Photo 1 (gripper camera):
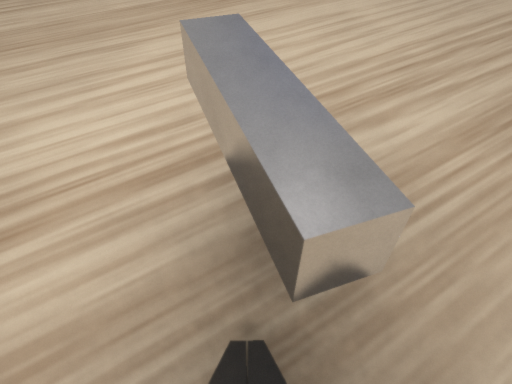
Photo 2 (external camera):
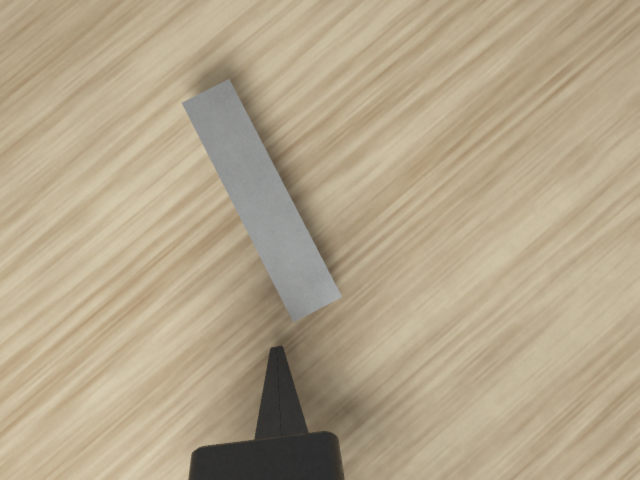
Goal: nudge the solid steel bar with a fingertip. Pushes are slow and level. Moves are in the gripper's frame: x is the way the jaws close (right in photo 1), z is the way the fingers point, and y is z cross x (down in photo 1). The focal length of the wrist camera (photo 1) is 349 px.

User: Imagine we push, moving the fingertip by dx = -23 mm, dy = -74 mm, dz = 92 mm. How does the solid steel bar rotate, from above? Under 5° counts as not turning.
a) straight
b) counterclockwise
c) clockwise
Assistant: a

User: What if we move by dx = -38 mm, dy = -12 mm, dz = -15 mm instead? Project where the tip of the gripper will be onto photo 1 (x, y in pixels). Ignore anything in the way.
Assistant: (50, 347)
